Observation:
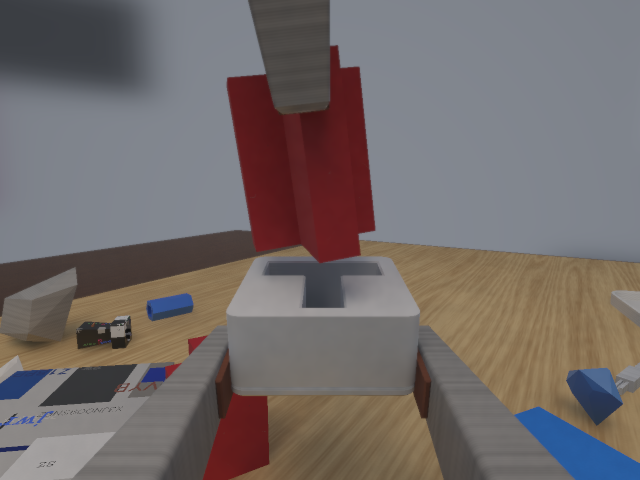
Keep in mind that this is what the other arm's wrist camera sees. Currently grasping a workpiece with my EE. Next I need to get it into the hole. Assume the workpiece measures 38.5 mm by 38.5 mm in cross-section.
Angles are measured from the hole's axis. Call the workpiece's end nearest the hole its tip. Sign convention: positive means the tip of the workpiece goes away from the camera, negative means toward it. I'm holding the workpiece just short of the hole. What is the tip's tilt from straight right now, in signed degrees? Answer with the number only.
-2.2
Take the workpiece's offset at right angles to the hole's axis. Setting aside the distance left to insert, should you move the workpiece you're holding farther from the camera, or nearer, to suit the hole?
Farther
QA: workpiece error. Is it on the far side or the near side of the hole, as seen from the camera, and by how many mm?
Near side, 2.8 mm
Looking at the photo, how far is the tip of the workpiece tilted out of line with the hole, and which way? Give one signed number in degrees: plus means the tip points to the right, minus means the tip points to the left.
7.2°
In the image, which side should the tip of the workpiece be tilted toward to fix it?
Left
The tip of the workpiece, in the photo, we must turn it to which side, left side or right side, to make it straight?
left
